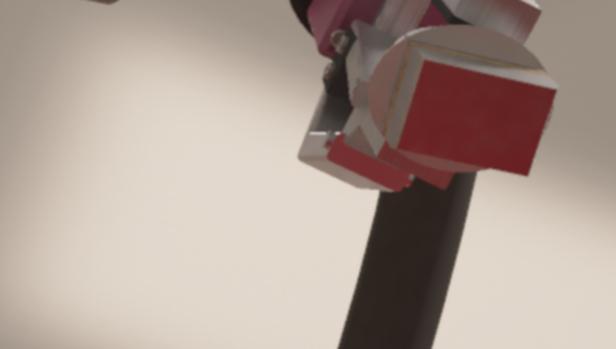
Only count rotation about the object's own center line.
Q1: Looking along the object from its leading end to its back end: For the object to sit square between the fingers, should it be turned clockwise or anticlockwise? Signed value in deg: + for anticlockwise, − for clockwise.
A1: -12

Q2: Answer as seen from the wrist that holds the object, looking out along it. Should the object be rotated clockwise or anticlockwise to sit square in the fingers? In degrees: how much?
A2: 12° anticlockwise

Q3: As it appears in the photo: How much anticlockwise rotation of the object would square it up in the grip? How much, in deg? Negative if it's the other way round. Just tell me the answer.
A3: -12
